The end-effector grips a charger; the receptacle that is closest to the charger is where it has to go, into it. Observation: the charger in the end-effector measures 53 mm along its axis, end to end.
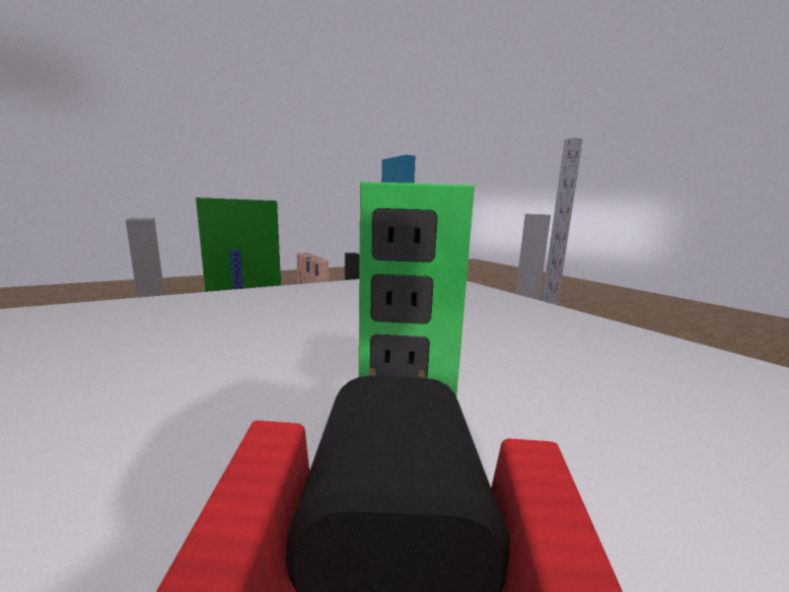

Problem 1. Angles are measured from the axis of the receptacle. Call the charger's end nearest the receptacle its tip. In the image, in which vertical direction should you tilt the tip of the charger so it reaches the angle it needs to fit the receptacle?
Up

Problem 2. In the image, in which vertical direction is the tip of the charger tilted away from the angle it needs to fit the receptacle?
Down

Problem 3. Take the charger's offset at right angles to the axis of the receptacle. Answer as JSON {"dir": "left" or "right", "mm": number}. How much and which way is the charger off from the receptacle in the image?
{"dir": "right", "mm": 1.9}

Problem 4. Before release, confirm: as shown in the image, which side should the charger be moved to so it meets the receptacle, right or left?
Left

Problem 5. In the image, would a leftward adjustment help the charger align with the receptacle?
Yes

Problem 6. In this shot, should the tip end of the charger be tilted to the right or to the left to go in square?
It should be tilted to the right.

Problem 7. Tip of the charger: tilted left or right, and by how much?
Left by 3.3°

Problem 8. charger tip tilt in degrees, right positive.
-3.3
